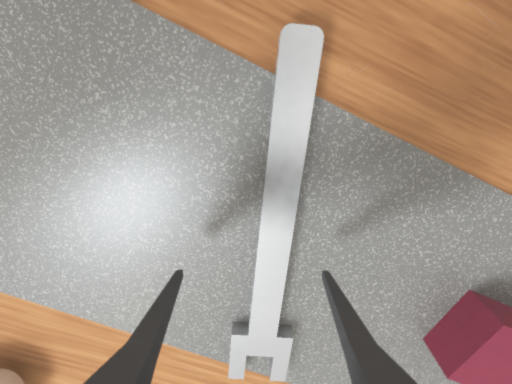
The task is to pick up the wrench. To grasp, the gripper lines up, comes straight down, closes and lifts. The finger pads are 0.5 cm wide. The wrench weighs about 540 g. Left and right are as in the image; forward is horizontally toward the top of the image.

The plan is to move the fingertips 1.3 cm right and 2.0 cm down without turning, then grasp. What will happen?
It's held firmly, and lifts cleanly.
